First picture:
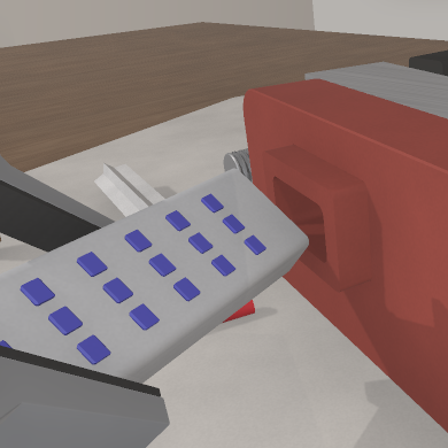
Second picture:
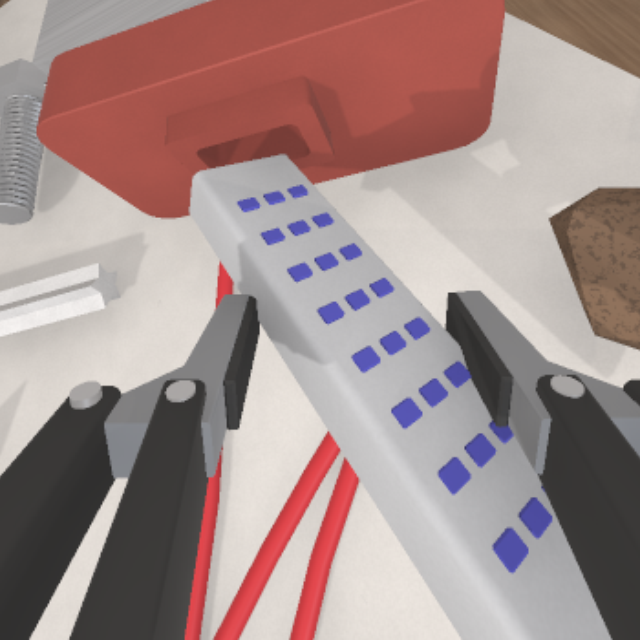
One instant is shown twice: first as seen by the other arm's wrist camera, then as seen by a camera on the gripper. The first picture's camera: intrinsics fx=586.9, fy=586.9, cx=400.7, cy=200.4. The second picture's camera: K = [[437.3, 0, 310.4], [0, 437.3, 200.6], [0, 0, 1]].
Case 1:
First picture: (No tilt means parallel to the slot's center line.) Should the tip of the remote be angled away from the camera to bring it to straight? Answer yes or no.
no

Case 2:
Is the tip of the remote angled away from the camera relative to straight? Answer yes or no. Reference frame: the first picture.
yes

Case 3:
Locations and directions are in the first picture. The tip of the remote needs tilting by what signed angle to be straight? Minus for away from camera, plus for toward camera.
+27°

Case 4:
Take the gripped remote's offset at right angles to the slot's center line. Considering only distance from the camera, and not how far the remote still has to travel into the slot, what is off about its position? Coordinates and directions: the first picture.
It is too far from the camera

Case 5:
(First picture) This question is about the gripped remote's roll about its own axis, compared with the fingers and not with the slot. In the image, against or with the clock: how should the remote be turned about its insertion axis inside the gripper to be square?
against the clock

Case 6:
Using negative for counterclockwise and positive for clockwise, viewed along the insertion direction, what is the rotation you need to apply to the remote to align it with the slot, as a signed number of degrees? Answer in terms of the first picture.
-37°

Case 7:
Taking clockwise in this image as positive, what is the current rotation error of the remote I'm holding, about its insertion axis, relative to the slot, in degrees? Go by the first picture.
+37°

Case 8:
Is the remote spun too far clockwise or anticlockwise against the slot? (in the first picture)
clockwise

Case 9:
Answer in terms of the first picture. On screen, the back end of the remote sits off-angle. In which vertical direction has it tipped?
Down

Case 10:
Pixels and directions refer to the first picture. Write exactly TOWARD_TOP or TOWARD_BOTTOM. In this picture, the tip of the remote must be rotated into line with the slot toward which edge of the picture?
TOWARD_BOTTOM

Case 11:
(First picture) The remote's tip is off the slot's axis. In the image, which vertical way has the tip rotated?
Up

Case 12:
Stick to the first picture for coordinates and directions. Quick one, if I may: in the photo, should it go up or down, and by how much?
Down, 2.2 mm

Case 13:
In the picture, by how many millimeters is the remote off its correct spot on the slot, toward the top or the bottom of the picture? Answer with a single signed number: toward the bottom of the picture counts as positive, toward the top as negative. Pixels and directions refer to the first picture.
-2.2 mm
